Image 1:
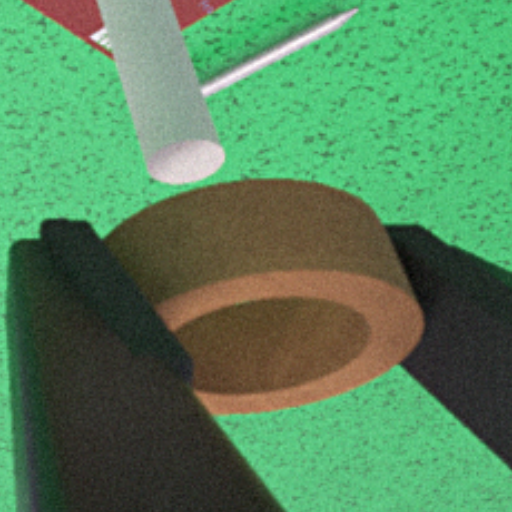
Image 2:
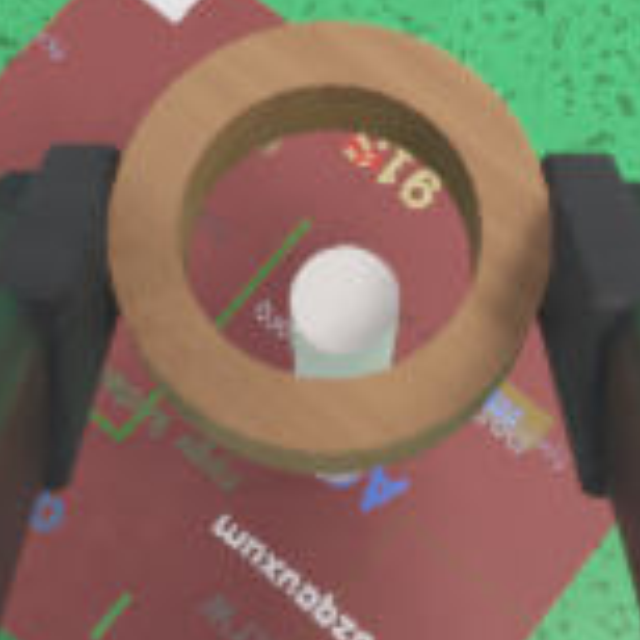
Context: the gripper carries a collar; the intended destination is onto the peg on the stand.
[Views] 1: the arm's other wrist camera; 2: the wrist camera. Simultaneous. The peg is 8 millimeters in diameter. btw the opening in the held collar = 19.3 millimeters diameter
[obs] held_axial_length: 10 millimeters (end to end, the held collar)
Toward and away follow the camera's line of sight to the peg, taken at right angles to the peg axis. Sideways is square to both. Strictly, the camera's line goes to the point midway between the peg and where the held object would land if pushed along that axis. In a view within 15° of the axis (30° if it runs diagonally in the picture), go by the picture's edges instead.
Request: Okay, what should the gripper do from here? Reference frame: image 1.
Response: It's lined up and straight, so slide it straight on.

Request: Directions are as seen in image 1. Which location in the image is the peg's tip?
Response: [185, 162]

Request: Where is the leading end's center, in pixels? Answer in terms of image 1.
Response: [230, 257]

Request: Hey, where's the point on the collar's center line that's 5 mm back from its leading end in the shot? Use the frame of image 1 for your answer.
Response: [246, 303]

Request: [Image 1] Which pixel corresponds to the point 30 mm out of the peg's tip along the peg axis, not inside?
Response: [277, 444]

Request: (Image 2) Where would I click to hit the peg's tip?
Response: [345, 300]

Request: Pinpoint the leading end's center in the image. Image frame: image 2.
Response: [329, 265]

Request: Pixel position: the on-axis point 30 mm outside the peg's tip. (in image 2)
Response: [351, 180]

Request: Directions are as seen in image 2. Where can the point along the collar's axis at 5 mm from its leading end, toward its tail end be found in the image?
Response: [330, 246]

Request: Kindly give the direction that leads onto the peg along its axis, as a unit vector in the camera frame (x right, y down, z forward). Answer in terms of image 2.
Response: [-0.03, 0.36, 0.93]

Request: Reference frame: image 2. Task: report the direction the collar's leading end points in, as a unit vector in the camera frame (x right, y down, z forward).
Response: [-0.03, 0.36, 0.93]

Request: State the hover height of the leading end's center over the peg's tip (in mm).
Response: 11.6

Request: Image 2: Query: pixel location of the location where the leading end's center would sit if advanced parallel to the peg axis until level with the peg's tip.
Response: [329, 305]

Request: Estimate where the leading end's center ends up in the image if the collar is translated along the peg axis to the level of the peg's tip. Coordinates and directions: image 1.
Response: [197, 159]
